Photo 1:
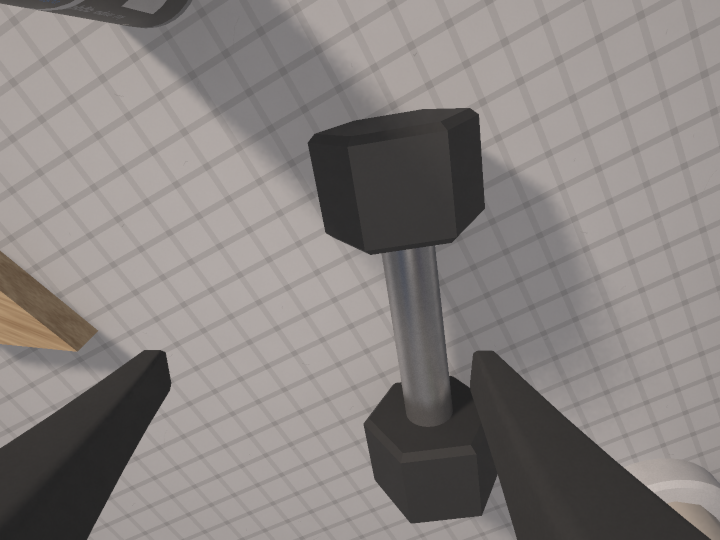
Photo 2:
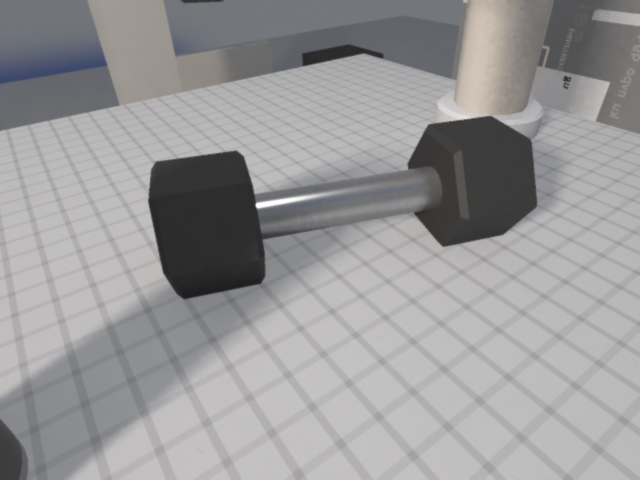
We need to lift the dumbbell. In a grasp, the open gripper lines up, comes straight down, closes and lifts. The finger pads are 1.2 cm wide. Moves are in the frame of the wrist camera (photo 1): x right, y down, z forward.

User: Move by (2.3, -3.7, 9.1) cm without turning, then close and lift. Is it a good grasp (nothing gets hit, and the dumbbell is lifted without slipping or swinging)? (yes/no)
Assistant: no

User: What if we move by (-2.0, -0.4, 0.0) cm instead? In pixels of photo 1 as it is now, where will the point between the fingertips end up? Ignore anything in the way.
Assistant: (234, 349)

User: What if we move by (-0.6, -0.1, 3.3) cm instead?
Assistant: (309, 343)

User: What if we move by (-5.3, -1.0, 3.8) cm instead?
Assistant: (160, 311)

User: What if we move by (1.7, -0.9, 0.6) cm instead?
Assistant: (391, 325)

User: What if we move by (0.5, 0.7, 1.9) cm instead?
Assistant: (344, 380)

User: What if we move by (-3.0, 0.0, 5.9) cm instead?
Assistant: (248, 334)

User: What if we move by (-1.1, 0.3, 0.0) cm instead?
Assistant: (272, 380)

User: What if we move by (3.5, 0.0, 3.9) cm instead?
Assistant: (441, 343)
